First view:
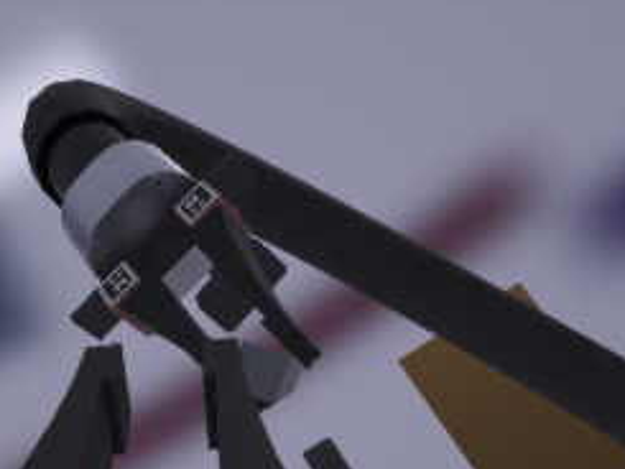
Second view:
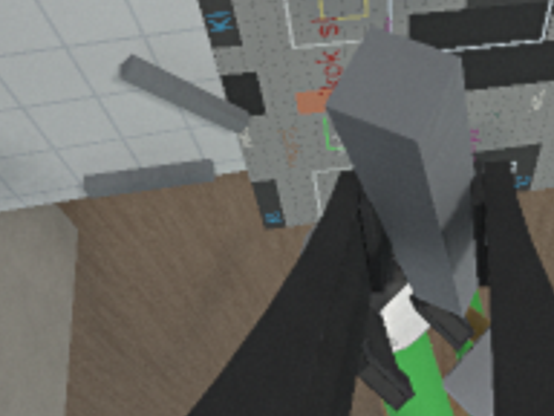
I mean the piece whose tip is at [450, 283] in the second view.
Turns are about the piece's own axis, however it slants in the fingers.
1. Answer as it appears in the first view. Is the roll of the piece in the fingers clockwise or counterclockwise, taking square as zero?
Counterclockwise
